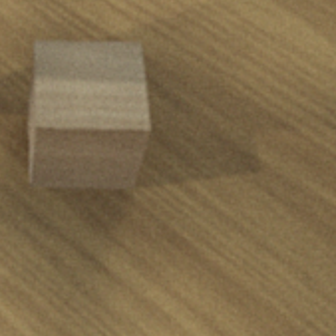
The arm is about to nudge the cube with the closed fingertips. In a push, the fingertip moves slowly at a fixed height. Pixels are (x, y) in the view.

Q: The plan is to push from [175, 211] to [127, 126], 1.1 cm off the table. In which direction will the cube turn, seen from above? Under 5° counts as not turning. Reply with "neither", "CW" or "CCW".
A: CCW
